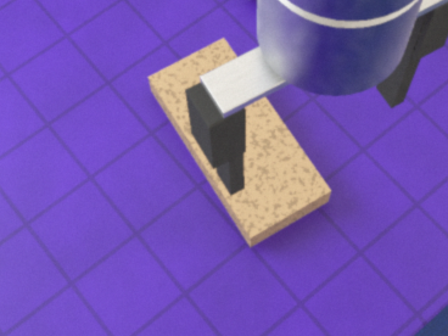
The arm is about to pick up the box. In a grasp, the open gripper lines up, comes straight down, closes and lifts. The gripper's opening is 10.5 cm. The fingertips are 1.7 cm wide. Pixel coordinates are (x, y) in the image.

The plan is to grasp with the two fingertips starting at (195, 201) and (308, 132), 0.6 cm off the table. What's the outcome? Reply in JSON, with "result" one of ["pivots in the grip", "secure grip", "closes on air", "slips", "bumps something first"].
{"result": "secure grip"}
